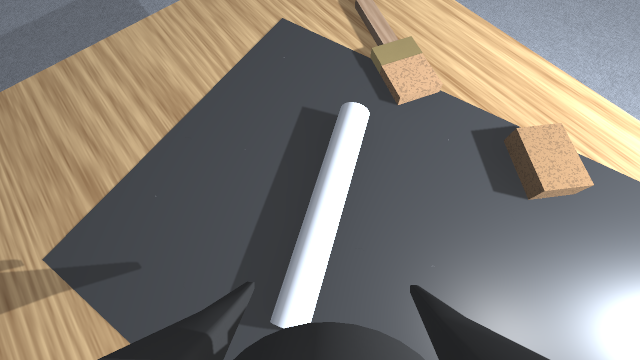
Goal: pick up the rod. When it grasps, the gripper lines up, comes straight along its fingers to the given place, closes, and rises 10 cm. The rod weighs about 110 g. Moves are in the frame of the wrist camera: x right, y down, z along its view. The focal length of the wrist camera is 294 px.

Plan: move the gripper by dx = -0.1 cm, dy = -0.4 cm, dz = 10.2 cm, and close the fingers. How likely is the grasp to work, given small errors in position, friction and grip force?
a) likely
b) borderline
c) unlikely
a

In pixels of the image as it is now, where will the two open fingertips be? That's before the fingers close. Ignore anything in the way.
(280, 236) and (371, 238)

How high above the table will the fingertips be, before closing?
0.7 cm
